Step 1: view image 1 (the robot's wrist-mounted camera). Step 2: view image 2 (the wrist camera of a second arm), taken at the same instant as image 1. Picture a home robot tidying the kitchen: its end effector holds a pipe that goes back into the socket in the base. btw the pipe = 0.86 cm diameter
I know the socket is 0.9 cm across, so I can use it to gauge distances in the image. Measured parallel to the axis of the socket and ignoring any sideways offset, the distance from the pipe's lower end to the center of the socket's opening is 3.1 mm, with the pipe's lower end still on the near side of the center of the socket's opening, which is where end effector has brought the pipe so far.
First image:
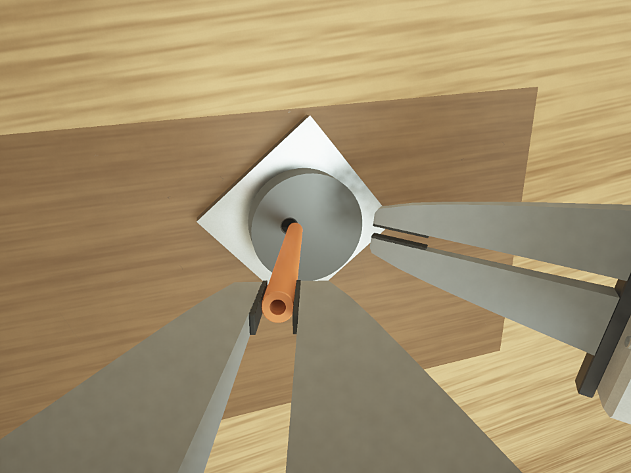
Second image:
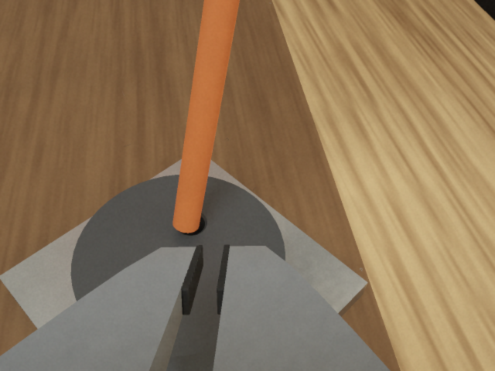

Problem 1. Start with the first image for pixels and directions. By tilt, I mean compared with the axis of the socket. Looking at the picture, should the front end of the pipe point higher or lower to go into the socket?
higher

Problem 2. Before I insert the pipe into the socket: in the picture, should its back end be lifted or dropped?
Dropped

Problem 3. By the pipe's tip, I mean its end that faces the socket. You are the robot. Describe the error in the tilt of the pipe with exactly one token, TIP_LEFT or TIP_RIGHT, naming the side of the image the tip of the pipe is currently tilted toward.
TIP_RIGHT

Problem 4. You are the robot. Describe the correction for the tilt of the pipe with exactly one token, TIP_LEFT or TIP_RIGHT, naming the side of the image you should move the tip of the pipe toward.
TIP_LEFT

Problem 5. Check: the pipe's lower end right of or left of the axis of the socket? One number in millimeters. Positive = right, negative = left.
2.8

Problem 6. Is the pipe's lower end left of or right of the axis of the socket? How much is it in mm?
right, 2.8 mm

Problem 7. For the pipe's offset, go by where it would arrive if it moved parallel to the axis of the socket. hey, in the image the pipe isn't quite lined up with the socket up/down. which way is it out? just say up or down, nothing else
down

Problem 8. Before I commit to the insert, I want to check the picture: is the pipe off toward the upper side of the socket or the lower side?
It's off toward the lower side in the picture.
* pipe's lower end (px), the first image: [295, 230]
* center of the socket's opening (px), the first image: [289, 226]
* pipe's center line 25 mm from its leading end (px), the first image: [293, 237]
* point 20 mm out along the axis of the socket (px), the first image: [296, 238]
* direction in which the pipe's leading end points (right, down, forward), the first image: [0.00, -0.17, 0.98]
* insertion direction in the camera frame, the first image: [-0.25, -0.35, 0.90]
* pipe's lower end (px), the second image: [185, 224]
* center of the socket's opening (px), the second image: [191, 222]
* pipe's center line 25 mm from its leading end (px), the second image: [196, 159]
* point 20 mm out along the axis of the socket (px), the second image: [187, 183]
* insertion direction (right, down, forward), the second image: [-0.02, 0.65, 0.76]
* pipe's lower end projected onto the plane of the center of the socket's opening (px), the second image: [186, 229]
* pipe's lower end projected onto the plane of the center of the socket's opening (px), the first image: [294, 228]

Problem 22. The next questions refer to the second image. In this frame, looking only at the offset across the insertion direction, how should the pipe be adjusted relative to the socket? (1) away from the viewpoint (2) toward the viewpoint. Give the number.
1

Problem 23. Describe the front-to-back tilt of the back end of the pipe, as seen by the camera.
Leaning away from the camera

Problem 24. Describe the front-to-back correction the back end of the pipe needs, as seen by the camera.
Leaning toward the camera
